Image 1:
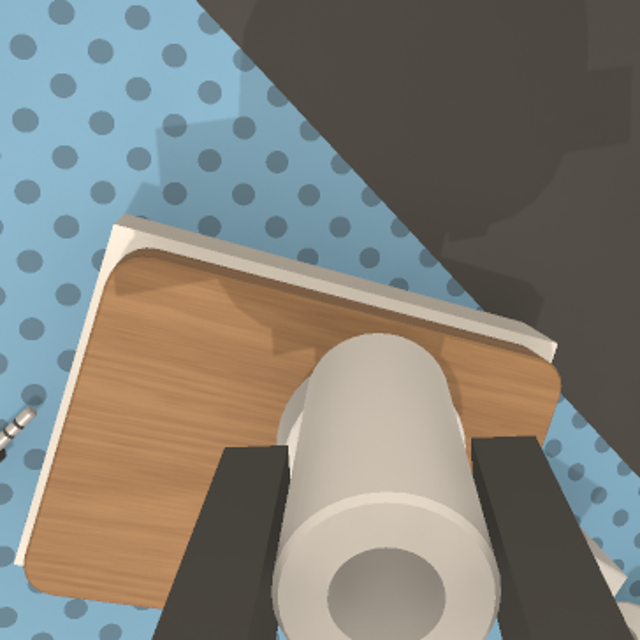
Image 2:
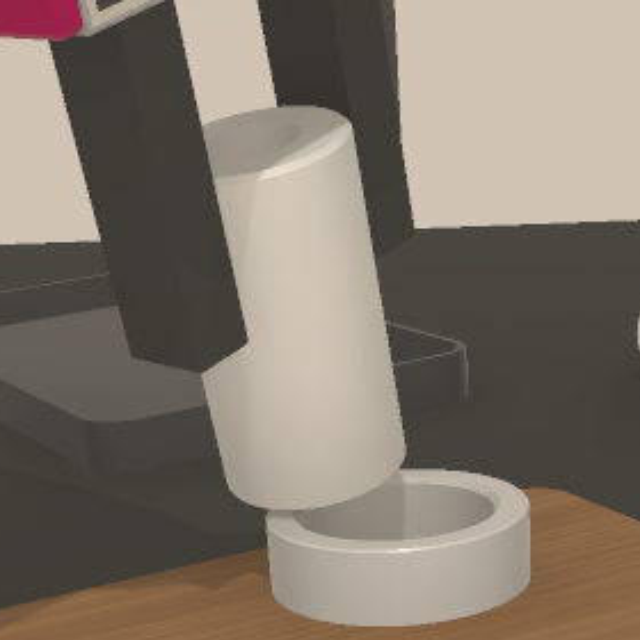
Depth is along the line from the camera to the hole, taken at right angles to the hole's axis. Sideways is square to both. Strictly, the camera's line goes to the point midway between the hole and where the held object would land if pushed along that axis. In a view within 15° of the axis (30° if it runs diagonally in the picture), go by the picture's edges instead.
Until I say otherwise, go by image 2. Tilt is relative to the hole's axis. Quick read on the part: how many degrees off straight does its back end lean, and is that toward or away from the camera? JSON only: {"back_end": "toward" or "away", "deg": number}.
{"back_end": "toward", "deg": 12}

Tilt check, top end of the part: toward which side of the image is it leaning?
Left

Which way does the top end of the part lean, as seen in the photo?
Left

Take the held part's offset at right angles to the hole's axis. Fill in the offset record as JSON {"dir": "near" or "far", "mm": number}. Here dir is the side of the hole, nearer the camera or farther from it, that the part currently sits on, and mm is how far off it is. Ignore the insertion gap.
{"dir": "far", "mm": 11.3}

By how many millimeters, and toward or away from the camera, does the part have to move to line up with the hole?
11.3 mm toward the camera.

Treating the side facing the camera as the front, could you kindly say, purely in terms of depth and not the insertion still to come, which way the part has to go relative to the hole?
Toward the front

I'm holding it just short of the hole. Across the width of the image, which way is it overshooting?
To the left.

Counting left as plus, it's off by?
13.1 mm

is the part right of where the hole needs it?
no
